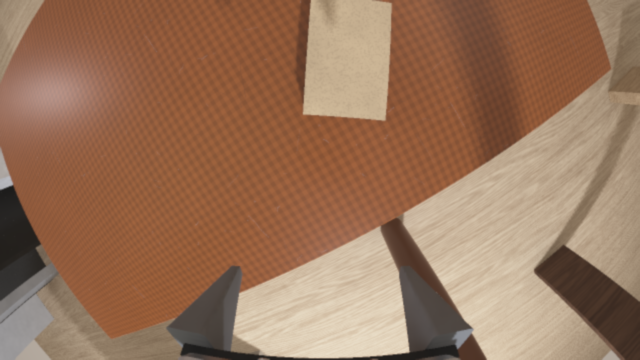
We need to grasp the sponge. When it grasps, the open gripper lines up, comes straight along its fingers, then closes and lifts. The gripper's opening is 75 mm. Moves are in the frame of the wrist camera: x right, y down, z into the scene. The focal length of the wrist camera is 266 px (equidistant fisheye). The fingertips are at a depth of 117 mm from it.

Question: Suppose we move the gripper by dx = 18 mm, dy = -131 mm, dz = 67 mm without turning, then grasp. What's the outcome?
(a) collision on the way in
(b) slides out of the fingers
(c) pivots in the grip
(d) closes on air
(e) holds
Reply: d

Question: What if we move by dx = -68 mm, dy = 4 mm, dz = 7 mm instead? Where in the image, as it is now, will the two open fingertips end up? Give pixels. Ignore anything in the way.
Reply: [139, 260] and [259, 273]

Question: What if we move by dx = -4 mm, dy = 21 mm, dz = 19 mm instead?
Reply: [246, 293] and [380, 295]

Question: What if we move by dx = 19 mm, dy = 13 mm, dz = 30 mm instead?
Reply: [288, 275] and [414, 272]

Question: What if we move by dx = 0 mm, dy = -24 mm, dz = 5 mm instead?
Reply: [242, 219] and [399, 219]
